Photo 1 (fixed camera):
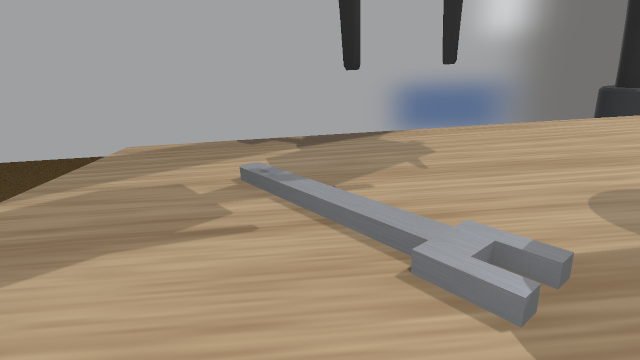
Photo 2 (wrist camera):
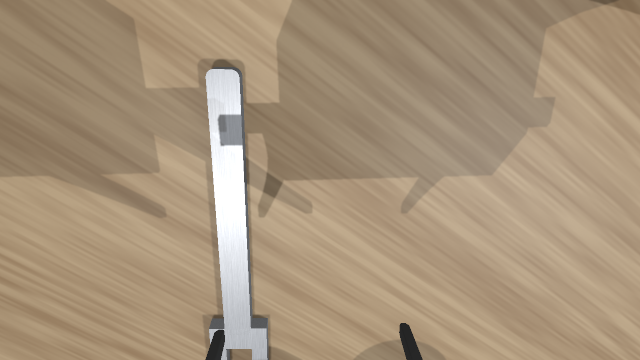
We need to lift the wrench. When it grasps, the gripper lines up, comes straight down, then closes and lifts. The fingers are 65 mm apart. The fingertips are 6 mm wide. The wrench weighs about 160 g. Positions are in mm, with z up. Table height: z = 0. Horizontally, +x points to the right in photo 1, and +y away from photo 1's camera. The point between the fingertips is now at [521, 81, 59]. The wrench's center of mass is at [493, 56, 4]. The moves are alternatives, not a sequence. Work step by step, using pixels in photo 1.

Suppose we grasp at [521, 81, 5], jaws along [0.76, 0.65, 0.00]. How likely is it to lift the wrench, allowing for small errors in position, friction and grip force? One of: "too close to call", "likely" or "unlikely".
Open fingertips: [357, 203] and [442, 170]
Their height above the table: 5 mm
Way in: a finger hits the wrench at [361, 198].
Answer: unlikely

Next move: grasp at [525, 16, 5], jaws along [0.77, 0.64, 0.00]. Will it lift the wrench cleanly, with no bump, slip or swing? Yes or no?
Open fingertips: [399, 296] and [514, 219]
Their height above the table: 5 mm
Way in: clear.
The fingers overlap it by 3 mm from their tips.
Width at the pads: 29 mm
Once gripped, the pads press on it head-on.
Weight: about 160 g
Center of mass: [349, 209], 52 mm horizontally from the middle of where it's gripped
The pads can hold that.
Answer: Yes

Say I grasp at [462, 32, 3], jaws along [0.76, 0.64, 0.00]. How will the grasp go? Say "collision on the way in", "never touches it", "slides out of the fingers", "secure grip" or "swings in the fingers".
Open fingertips: [173, 281] and [336, 216]
Their height above the table: 3 mm
Way in: a finger hits the wrench at [332, 203].
Answer: collision on the way in
